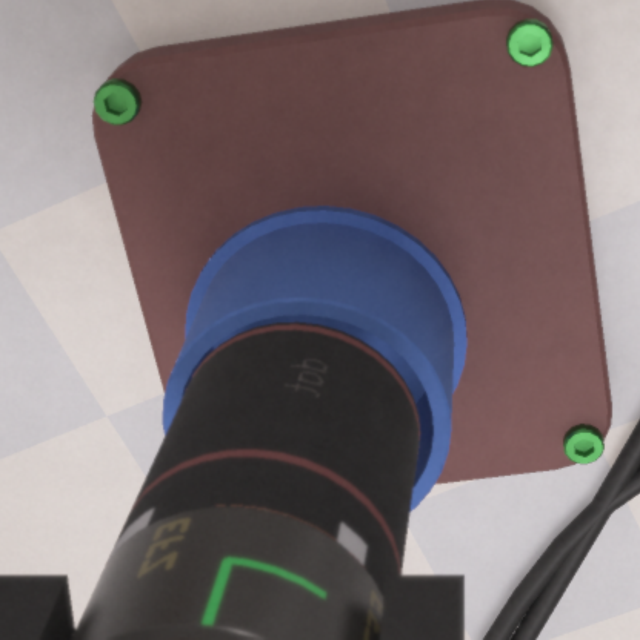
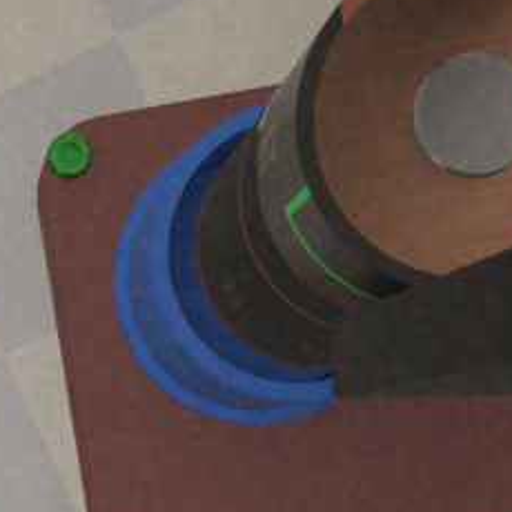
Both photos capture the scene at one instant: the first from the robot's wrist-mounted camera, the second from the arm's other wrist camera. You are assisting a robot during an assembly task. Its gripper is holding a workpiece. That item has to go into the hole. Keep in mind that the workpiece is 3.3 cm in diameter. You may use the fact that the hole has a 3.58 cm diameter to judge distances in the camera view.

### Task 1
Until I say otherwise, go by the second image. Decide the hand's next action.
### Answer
Move the workpiece 2 mm left. Then slide it straight in.
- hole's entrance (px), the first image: [306, 428]
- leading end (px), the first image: [301, 426]
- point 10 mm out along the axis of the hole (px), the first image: [297, 468]
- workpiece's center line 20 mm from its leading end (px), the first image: [276, 511]
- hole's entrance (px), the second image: [299, 250]
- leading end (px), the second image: [317, 245]
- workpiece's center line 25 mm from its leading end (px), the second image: [368, 203]
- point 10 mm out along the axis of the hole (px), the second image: [317, 238]
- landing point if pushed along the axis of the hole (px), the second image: [313, 247]
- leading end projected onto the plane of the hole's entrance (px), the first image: [303, 417]
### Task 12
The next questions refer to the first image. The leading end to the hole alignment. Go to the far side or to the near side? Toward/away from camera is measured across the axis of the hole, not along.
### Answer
far side
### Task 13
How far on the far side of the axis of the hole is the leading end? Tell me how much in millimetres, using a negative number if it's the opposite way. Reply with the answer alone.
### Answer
-2
